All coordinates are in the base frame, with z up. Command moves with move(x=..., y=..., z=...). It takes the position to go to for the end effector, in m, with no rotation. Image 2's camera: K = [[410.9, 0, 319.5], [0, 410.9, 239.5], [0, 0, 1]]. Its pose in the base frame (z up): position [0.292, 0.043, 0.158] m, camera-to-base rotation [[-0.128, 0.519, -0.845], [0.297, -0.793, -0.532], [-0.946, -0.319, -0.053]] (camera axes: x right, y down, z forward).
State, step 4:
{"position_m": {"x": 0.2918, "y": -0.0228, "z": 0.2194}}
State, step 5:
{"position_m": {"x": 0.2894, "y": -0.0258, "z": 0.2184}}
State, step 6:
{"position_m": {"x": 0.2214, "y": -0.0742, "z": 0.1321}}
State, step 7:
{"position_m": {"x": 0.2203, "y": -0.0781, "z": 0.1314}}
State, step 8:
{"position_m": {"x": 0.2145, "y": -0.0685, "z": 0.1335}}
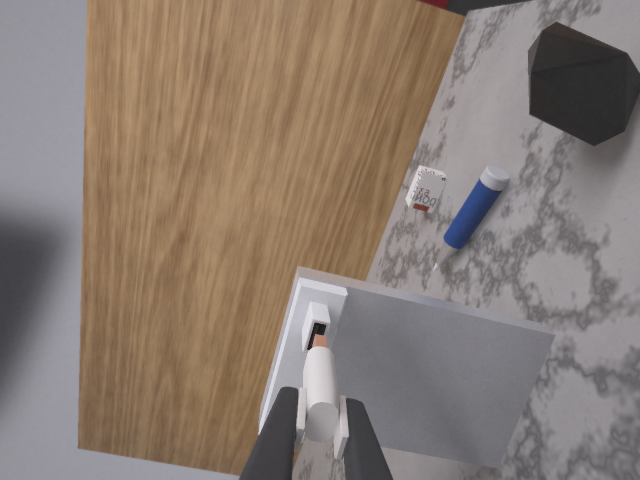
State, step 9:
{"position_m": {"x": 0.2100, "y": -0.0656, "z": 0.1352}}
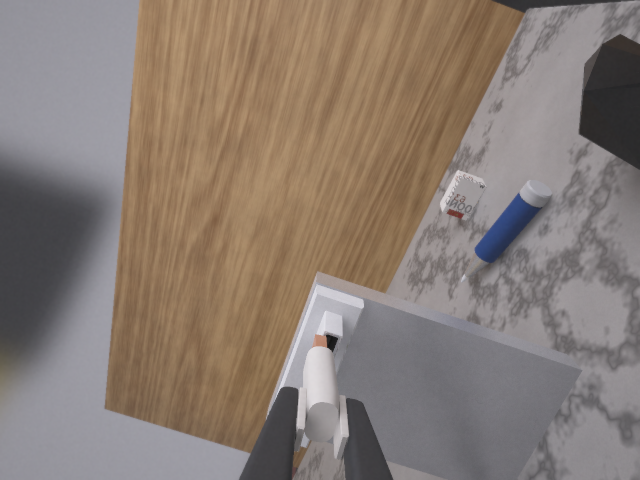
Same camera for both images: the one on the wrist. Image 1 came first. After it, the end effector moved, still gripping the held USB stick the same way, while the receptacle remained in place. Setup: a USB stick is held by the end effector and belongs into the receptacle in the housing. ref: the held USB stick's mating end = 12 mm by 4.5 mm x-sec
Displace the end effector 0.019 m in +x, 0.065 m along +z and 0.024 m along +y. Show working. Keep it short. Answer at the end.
Now at {"x": 0.2100, "y": -0.0656, "z": 0.1352}
Move by {"x": 0.0190, "y": 0.0240, "z": 0.0650}
x: 0.2100 + 0.0190 = 0.2290
y: -0.0656 + 0.0240 = -0.0416
z: 0.1352 + 0.0650 = 0.2002
Final answer: move(x=0.2290, y=-0.0416, z=0.2002)
